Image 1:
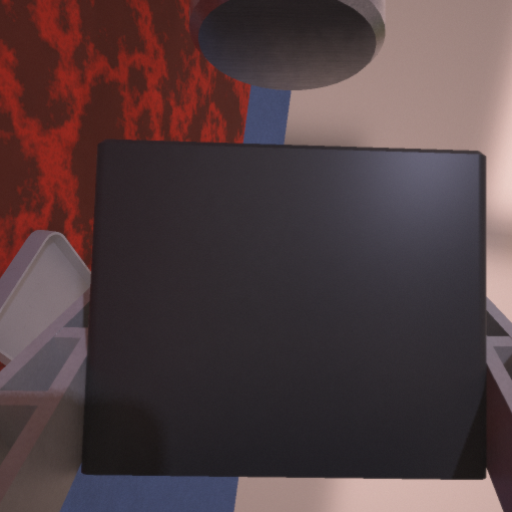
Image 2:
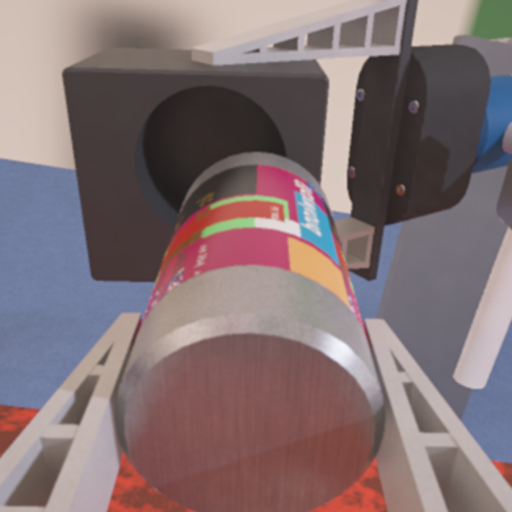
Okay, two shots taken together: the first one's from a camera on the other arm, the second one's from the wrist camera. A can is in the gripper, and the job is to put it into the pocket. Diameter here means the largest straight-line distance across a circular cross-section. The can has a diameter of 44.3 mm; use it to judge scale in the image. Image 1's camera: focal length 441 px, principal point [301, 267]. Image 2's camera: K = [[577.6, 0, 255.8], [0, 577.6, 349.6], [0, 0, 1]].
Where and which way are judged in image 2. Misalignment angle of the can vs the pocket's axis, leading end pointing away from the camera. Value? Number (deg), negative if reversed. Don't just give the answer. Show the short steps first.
If it were straight, the can would be seen about 21° from end-on
It's seen about 22° from end-on
Its back end leans 22 - 21 = 1° further from the camera, so its leading end points nearer to the camera
=> -1
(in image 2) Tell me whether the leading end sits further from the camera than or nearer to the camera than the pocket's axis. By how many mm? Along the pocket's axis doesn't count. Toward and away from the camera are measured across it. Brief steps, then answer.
Image 2: leading end at [256, 227], pocket at [211, 168]
Image 1: leading end at [287, 50], pocket at [318, 190]
Let g be the gap along the axis, d the offset away from image 2's camera, and s the offset to the right in image 2
s ≈ 16.1 mm
In image 2 it looks 12.3 mm out along the axis: 0.28 g + 0.95 d - 0.14 s = 12.3
In image 1 it looks 31.8 mm out along the axis: 0.97 g - 0.01 d + 0.23 s = 31.8
Solving: g = 29.0 mm, d = 6.8 mm
=> 6.8 mm further
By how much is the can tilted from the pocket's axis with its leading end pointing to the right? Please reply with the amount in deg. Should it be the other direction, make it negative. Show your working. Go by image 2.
Leading end at [256, 227]
50 mm back along its center line: [253, 312]
If it were straight, that would be at [254, 310]
The difference has a component of 0.9 px to the left
At about 4.52 px/mm, that's 0.9 / 4.52 = 0.2 mm
Its back end leans asin(0.2 / 50) = 0° that way
=> 0
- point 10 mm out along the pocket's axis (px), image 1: [319, 153]
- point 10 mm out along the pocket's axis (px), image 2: [208, 177]
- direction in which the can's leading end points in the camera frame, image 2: [0.01, -0.55, 0.83]
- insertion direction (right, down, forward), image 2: [0.01, -0.54, 0.84]
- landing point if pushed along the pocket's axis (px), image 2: [256, 196]
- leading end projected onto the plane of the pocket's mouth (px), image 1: [284, 174]
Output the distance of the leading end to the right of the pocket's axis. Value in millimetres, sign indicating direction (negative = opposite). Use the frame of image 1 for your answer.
-8.4
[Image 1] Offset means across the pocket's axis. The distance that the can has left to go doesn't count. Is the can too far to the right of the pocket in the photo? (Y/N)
N
